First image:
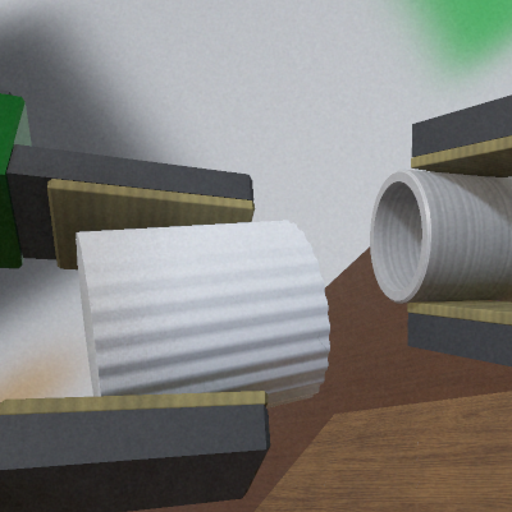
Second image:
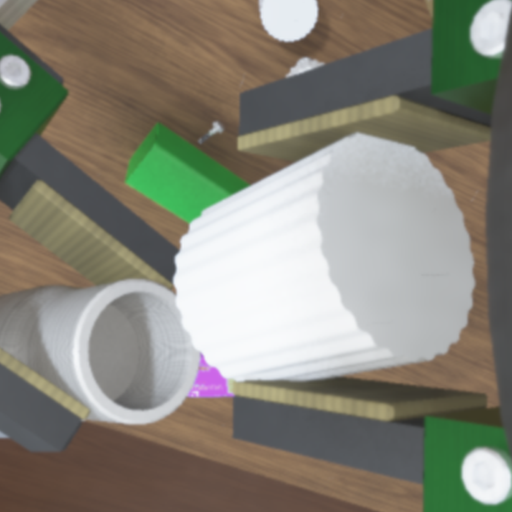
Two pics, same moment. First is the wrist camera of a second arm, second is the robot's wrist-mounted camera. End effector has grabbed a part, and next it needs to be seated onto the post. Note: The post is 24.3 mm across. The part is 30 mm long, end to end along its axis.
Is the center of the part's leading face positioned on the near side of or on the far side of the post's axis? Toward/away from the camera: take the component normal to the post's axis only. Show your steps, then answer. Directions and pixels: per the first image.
The first image: leading end at (292, 309), post at (395, 236)
The second image: leading end at (255, 292), post at (142, 350)
Let g be the gap along the axis, d the offset away from the first image's camera, and s the offset downward in the first image
s ≈ 12.6 mm
In the first image it looks 17.2 mm out along the axis: 0.9 g + 0.44 d - 0.03 s = 17.2
In the second image it looks -8.3 mm across the axis (down is positive): 0.61 d - 0.79 s = -8.3
Solving: g = 18.2 mm, d = 2.7 mm
So: Far side
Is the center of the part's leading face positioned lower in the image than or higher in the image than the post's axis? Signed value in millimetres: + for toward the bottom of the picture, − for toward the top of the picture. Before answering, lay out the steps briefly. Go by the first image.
Leading end at (292, 309), post at (395, 236)
Gap along the axis ≈ 18.2 mm
Pushed straight on, it lands at (389, 305)
Its miss has a component of 68.7 px toward the bottom of the picture
Scale that way ≈ 5.45 px/mm
Offset = 68.7 / 5.45 = 12.6 mm
So: 12.6
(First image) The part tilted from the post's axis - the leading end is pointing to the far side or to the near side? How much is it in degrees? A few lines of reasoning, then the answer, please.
If it were straight, the part would be seen about 74° from end-on
It's seen about 70° from end-on
Its tail end leans 74 - 70 = 4° to the near side, so its leading end points to the far side
So: Far side, 4 degrees
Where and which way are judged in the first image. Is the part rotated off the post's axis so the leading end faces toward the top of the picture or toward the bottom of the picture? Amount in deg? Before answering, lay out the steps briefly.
Leading end at (292, 309)
20 mm back along its center line: (165, 328)
If it were straight, that would be at (163, 314)
The difference has a component of 12.8 px toward the bottom of the picture
At about 6.59 px/mm, that's 12.8 / 6.59 = 1.9 mm
Its tail end leans asin(1.9 / 20) = 5° that way, so its leading end points toward the top of the picture
So: Up, 5 degrees
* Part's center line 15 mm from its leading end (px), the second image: (321, 270)
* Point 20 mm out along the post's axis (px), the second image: (213, 347)
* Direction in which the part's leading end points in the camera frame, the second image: [-0.64, 0.20, 0.74]
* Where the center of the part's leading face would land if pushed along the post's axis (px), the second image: (190, 301)
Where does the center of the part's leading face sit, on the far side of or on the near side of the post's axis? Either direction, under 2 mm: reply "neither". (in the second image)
Far side
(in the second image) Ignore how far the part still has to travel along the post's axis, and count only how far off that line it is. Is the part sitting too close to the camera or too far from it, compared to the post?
Too far
